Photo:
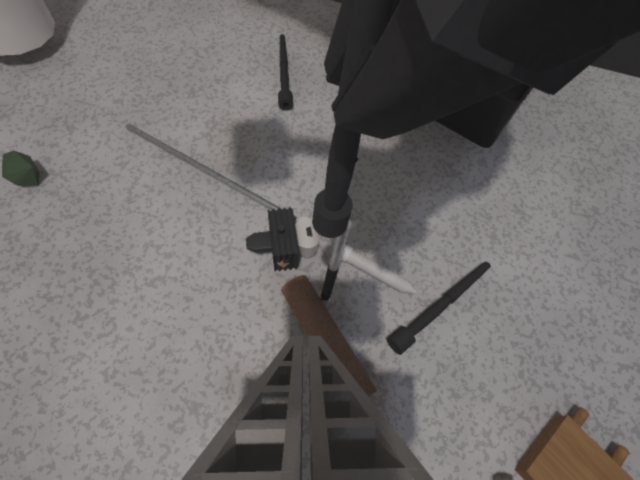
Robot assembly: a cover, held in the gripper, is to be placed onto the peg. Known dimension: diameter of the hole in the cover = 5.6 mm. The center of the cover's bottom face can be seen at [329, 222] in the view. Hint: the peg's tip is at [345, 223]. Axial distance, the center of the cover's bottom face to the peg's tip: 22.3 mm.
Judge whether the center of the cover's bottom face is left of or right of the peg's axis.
left

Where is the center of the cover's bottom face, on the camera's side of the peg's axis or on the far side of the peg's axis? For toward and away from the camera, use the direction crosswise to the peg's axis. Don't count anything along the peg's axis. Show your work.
Lower end at [329, 222], peg at [345, 223]
Gap along the axis ≈ 22.3 mm
Pushed straight on, it lands at [324, 248]
Its miss has a component of 29.6 px towards the camera
Scale that way ≈ 1.95 px/mm
Offset = 29.6 / 1.95 = 15.2 mm
Final answer: camera's side
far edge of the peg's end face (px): [346, 218]
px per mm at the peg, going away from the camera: 1.9
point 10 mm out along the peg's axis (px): [348, 211]
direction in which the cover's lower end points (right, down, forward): [-0.08, 0.47, 0.88]
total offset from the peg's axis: 16.5 mm
